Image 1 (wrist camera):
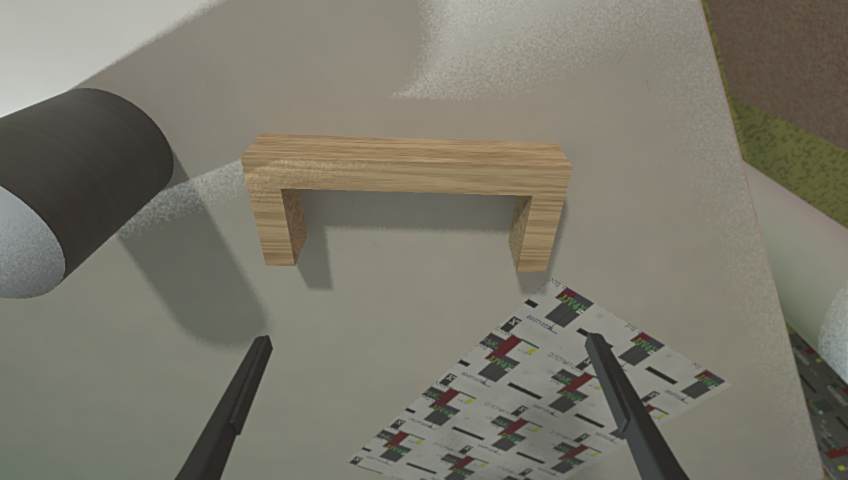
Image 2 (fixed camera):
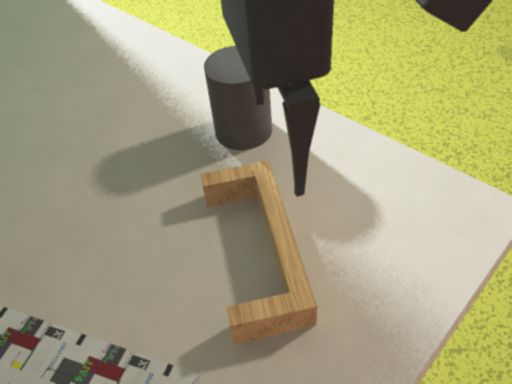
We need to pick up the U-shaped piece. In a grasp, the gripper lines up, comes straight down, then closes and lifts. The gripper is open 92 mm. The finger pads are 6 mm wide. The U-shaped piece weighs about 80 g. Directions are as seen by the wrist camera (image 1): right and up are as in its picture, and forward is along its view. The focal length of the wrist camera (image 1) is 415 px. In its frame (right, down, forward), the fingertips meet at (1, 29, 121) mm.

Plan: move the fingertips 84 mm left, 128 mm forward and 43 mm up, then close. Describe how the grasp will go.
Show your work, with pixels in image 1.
Open fingertips: (209, 218) and (362, 216)
Their height above the table: 6 mm
Way in: clear.
The fingers overlap it by 25 mm from their tips.
Width at the pads: 16 mm
Once gripped, the pads press on it head-on.
Weight: about 80 g
Center of mass: (408, 185), 79 mm horizontally from the middle of where it's gripped
The pads can hold that.
Answer: It's held firmly, and lifts cleanly.

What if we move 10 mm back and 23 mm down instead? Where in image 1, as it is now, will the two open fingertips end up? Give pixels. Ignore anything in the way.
(257, 437) and (600, 434)

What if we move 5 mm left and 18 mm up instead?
(253, 278) and (567, 275)

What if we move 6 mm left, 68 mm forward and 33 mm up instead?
(312, 232) and (514, 229)

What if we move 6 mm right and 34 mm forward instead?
(320, 319) and (566, 317)

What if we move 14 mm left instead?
(223, 341) and (537, 338)

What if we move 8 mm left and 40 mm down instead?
(245, 477) and (559, 475)

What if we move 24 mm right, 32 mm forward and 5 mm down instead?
(368, 333) and (617, 331)
